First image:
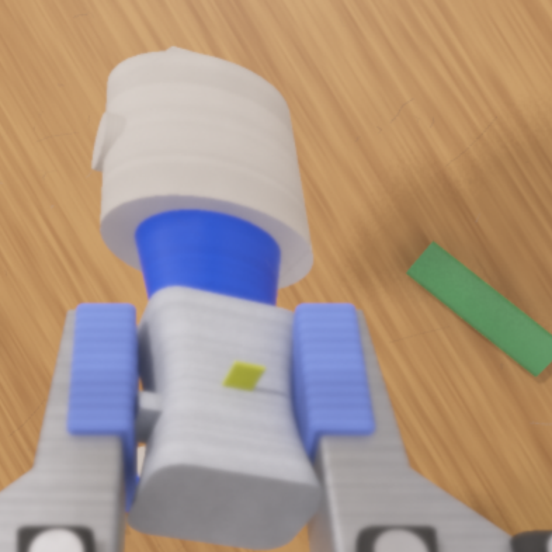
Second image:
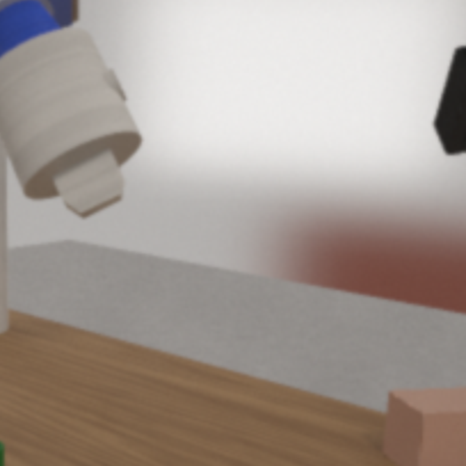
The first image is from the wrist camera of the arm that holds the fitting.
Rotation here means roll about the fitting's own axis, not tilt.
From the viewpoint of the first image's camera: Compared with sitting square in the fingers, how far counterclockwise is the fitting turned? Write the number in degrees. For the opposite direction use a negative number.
-18
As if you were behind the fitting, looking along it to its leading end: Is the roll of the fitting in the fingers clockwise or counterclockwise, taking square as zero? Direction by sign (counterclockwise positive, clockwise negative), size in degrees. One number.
-18
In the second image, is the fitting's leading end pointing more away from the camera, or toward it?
Toward
